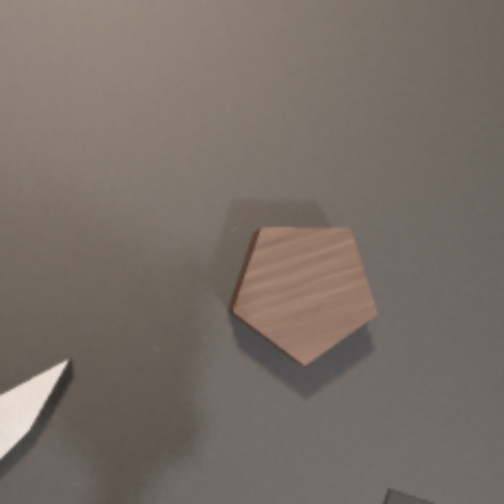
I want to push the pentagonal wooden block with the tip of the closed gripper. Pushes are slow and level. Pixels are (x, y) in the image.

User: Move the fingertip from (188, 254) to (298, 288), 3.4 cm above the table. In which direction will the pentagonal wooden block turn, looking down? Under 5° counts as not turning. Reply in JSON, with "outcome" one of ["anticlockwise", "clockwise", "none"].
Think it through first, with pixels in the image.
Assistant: In the image, it goes mostly right.
The center of mass is at (299, 289).
The push's line passes through the center of mass.
Pushing right, through the center of mass, slides it with almost no turn.
Answer: {"outcome": "none"}
